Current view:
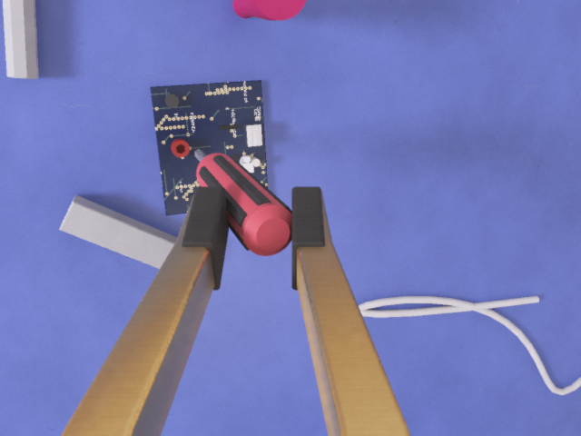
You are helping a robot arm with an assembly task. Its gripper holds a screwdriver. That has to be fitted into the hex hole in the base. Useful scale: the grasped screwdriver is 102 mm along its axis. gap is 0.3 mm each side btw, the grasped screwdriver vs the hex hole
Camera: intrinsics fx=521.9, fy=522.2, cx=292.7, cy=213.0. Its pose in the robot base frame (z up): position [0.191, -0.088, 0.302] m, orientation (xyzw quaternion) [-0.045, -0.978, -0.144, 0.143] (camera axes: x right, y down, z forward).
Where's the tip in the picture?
(198, 153)
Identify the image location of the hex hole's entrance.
(180, 149)
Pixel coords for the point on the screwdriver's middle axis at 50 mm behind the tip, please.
(227, 184)
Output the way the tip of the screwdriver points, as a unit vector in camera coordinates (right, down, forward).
[-0.38, -0.34, 0.86]
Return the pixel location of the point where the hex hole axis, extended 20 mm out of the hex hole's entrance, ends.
(184, 155)
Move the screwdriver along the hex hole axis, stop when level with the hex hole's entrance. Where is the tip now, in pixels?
(194, 147)
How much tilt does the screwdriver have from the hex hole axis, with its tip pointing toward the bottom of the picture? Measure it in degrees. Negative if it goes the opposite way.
-5
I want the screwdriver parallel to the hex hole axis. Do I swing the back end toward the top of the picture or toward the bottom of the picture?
up
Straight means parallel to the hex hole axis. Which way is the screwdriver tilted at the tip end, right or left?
Left
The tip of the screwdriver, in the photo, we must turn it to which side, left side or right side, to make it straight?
right
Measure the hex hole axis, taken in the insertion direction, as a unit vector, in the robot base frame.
[0.00, 0.00, -1.00]
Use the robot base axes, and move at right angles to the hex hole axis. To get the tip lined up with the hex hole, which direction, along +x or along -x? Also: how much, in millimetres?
+x, 7 mm
